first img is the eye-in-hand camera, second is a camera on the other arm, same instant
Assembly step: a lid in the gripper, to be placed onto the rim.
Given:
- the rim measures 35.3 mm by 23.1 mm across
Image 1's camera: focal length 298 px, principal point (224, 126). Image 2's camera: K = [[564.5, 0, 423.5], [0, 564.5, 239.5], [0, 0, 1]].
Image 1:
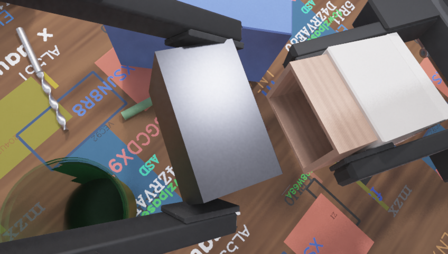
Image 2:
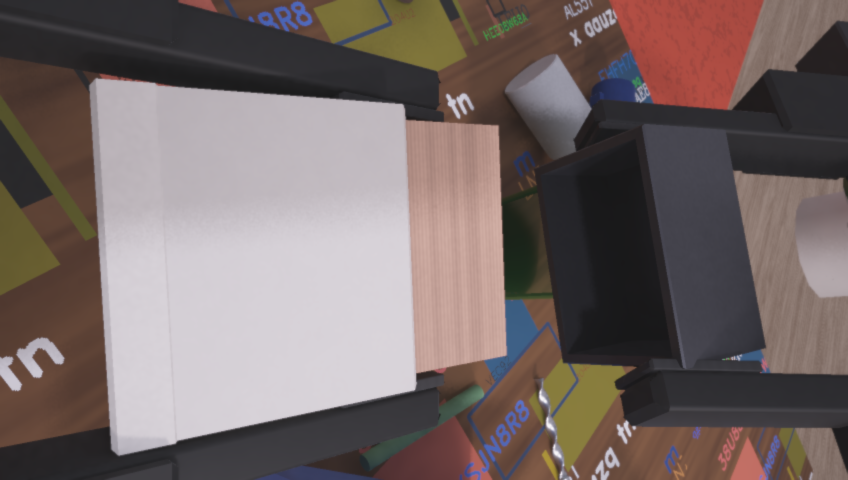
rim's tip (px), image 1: (297, 120)
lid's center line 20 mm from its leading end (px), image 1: (179, 134)
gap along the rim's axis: 24.4 mm
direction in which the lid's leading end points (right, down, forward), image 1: [0.90, -0.25, 0.36]
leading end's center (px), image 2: (598, 255)
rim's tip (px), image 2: (460, 240)
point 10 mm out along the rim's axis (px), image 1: (274, 127)
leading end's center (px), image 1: (240, 118)
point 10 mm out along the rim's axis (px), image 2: (506, 237)
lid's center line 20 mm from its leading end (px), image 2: (670, 248)
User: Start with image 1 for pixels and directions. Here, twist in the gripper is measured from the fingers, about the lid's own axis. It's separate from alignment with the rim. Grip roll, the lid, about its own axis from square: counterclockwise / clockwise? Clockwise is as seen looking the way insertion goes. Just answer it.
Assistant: counterclockwise
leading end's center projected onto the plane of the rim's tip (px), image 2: (489, 265)
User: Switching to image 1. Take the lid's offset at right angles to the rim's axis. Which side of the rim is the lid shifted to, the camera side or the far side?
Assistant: The camera side, 6.4 mm.
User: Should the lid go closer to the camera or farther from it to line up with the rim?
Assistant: Farther
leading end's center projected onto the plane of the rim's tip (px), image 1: (302, 100)
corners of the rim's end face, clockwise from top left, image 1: (289, 62), (339, 154), (304, 174), (265, 95)
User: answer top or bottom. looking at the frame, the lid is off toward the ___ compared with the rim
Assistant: top
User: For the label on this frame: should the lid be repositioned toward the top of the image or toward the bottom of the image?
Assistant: Bottom
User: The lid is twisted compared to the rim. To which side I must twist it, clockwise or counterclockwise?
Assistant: Counterclockwise
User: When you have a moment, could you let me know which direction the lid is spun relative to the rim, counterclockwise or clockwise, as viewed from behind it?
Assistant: Clockwise
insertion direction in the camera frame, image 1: [0.90, -0.25, 0.36]
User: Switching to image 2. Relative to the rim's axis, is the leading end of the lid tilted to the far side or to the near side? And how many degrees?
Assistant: 0°
